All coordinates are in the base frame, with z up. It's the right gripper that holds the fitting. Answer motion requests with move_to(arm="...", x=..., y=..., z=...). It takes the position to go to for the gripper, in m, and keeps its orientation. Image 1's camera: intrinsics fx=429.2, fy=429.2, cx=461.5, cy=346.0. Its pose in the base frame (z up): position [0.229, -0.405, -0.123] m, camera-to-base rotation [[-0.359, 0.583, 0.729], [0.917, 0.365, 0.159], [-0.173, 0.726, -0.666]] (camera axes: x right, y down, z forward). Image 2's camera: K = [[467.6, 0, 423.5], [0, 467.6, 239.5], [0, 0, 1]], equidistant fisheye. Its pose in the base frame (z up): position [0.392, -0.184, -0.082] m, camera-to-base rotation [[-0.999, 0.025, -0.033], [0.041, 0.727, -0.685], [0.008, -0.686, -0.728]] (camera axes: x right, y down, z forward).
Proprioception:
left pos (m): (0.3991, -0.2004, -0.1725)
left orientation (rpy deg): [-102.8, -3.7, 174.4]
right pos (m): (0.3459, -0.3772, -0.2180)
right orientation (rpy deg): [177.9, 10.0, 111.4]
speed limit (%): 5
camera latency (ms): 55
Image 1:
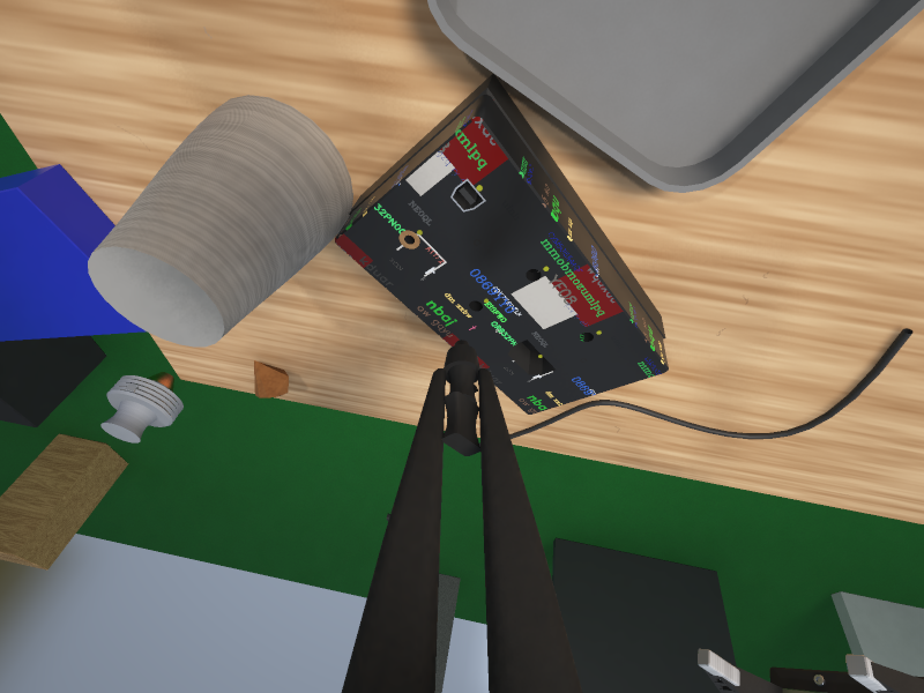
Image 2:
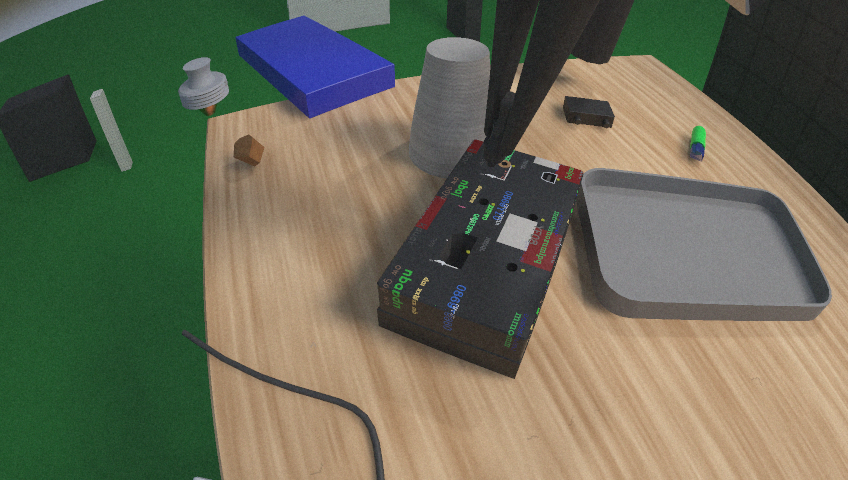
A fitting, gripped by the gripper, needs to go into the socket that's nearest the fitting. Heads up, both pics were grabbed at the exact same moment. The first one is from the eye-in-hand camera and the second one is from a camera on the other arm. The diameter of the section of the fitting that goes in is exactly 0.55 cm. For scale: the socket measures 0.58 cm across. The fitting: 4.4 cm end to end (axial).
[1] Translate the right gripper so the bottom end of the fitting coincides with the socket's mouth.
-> move_to(arm="right", x=0.3477, y=-0.3748, z=-0.2432)
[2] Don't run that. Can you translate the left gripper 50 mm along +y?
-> move_to(arm="left", x=0.3991, y=-0.1504, z=-0.1725)
